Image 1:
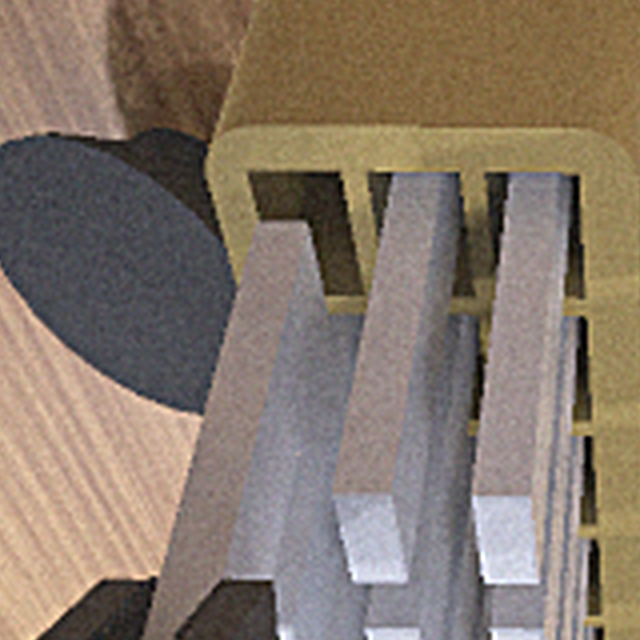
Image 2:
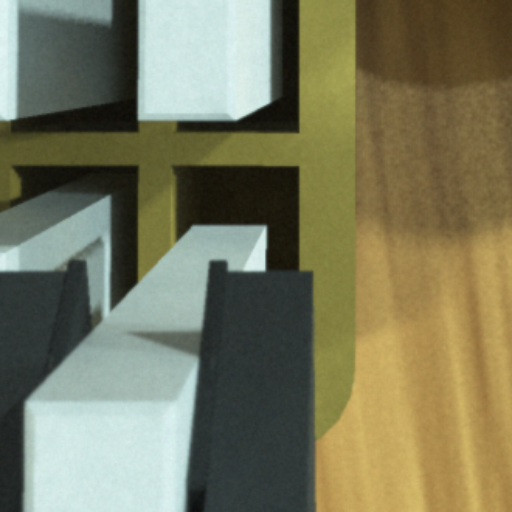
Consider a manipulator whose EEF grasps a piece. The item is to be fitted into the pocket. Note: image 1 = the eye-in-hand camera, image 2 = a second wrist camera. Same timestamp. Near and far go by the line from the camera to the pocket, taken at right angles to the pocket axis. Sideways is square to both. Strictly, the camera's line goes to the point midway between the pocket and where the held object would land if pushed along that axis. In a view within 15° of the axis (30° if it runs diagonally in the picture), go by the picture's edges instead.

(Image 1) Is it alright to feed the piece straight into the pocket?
Yes. It's lined up and straight, so push it straight in.
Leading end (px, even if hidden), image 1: (294, 267)
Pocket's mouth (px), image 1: (308, 235)
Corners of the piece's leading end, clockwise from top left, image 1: (261, 223), (305, 223), (324, 309), (283, 309)
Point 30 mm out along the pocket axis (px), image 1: (270, 394)
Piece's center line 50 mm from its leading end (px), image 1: (221, 567)
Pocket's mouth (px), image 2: (234, 274)
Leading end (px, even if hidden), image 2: (229, 308)
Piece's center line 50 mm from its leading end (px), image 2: (179, 412)
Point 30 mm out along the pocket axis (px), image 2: (211, 318)
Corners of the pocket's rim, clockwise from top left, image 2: (170, 165), (299, 165), (299, 384), (169, 384)
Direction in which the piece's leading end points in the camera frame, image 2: [0.01, 0.05, 1.00]
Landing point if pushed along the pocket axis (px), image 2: (235, 295)
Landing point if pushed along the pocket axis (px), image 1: (304, 223)
